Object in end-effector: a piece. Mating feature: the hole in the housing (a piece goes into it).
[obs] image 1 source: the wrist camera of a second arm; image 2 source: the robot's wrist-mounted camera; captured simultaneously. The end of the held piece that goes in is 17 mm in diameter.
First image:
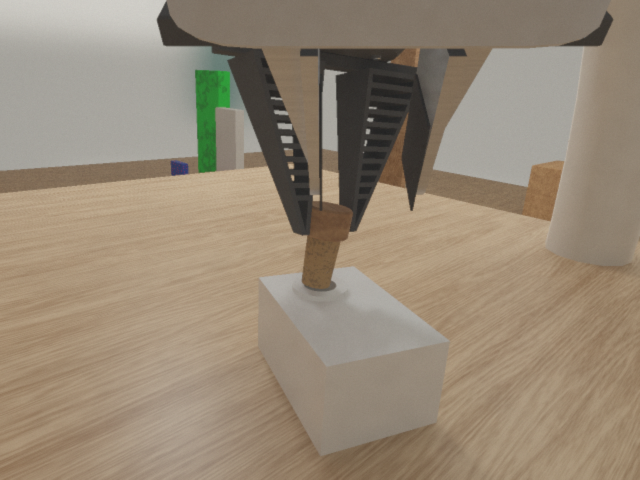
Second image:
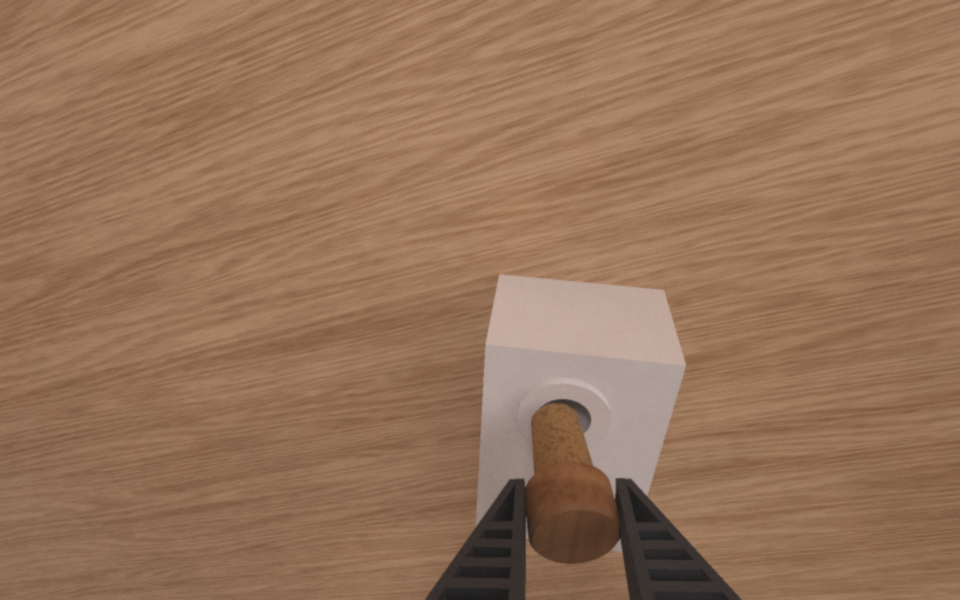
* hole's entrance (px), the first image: (320, 284)
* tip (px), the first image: (315, 283)
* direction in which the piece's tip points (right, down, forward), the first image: [-0.18, 0.95, 0.26]
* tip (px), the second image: (554, 421)
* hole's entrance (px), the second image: (563, 419)
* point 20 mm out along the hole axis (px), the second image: (563, 469)
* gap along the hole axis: 1.1 mm
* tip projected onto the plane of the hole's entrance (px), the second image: (554, 418)
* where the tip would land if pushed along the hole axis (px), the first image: (315, 285)

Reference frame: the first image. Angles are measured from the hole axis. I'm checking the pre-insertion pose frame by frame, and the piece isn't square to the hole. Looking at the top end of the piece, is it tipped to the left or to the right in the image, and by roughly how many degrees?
To the right, about 7°

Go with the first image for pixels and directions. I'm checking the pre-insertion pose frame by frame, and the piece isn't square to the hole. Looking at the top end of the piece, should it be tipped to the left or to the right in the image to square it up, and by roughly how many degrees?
To the left, about 7°

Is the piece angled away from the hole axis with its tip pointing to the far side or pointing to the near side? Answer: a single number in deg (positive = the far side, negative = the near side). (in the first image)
-4

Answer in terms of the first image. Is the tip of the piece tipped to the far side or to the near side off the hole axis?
near side
